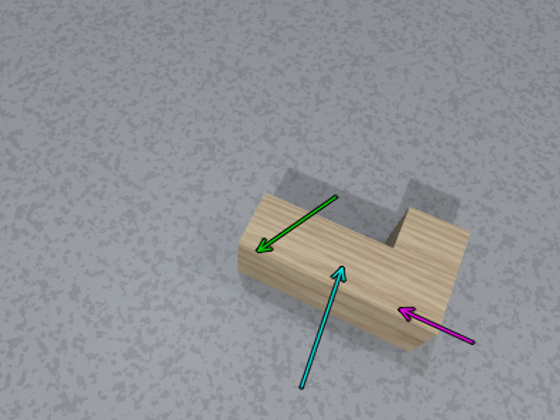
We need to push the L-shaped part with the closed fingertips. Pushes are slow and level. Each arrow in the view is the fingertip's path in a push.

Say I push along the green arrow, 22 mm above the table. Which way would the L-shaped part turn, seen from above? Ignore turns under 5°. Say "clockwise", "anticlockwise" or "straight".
anticlockwise

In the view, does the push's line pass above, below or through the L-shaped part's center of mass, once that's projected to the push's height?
Above it

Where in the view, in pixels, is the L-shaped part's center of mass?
(354, 269)

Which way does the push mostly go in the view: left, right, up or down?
left

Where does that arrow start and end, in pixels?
From (335, 196) to (258, 250)
